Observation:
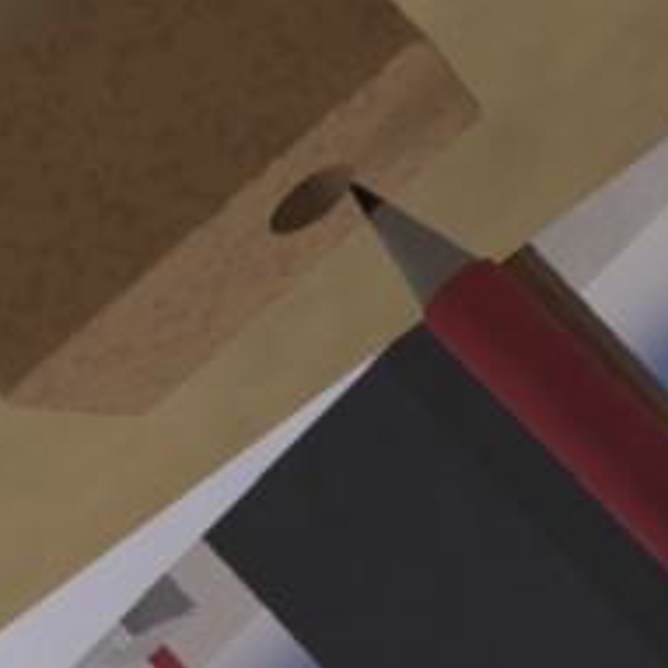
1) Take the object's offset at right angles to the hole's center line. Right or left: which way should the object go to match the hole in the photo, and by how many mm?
Left, 4.8 mm
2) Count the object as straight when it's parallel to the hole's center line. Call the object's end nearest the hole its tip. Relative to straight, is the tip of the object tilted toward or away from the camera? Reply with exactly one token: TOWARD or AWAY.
AWAY
